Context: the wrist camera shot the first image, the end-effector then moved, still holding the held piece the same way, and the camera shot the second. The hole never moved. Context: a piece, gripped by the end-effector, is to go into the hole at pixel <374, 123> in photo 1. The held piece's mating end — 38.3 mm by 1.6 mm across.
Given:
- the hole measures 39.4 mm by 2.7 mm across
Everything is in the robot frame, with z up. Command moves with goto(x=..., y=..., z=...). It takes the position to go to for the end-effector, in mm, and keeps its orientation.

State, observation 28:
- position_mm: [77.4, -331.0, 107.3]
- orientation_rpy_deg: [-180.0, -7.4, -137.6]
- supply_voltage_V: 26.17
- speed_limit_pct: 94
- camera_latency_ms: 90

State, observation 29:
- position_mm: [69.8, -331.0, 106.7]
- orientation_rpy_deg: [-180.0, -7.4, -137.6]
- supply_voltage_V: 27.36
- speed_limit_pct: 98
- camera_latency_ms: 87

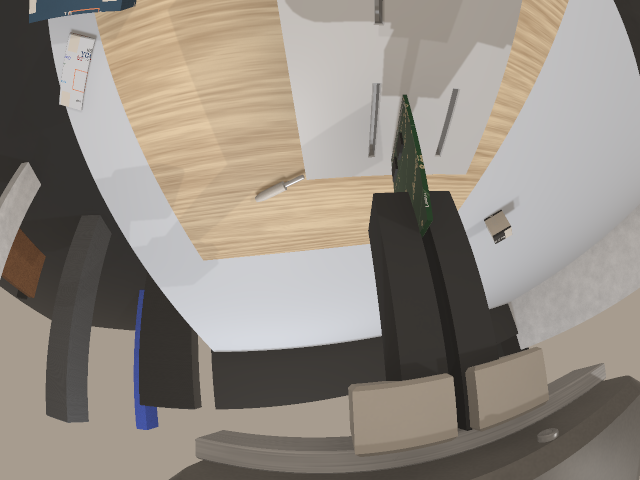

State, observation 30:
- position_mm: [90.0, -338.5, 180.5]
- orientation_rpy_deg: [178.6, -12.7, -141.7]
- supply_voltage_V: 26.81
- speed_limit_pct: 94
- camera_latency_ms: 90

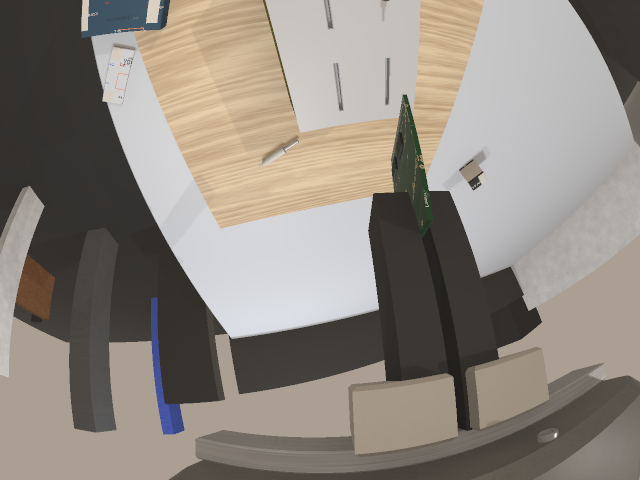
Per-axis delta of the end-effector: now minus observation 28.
[12.6, -7.5, 73.2]
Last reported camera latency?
90 ms
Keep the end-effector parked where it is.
goto(x=90.0, y=-338.5, z=180.5)
